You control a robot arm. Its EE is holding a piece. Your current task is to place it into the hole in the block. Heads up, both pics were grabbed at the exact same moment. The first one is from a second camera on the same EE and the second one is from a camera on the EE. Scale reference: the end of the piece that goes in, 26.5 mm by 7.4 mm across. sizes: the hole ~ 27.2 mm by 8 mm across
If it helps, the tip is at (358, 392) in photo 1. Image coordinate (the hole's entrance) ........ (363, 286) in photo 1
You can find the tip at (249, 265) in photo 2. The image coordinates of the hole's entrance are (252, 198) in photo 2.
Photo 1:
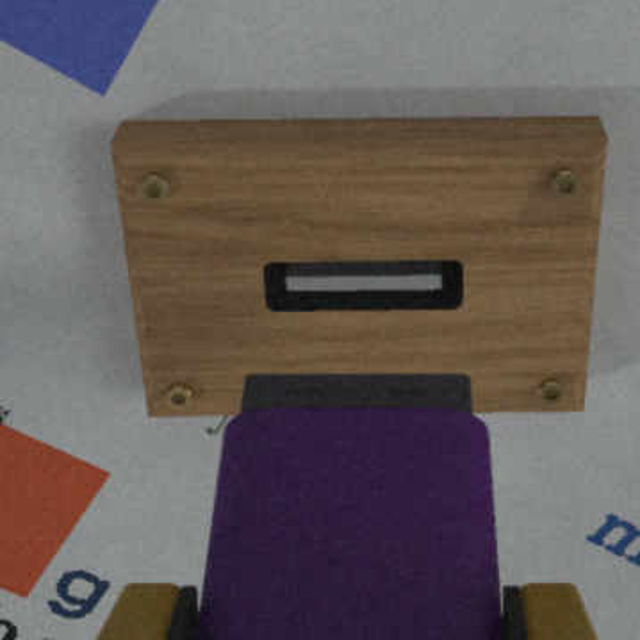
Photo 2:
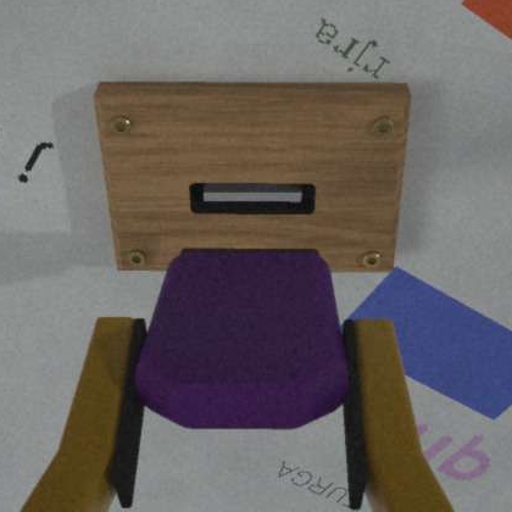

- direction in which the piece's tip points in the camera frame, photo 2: [0.01, -0.34, 0.94]
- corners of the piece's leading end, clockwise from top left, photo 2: (180, 247), (319, 248), (318, 283), (181, 282)
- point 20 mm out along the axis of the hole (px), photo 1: (361, 374)

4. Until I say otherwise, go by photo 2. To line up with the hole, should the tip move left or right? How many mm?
0.3 mm left
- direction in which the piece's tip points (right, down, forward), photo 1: [0.00, -0.68, 0.74]
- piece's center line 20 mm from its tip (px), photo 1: (353, 541)
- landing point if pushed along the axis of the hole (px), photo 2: (253, 199)
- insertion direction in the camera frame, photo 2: [0.02, -0.56, 0.83]

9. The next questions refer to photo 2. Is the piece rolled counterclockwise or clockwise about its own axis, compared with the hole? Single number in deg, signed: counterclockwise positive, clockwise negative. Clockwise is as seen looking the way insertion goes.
0

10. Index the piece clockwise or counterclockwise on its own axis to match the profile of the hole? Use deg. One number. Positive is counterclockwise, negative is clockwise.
0

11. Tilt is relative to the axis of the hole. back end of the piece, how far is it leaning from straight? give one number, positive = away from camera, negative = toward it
-14°

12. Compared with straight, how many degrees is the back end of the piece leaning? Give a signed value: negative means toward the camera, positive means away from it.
-14°
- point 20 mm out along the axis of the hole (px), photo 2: (249, 253)
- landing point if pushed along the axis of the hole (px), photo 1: (361, 285)
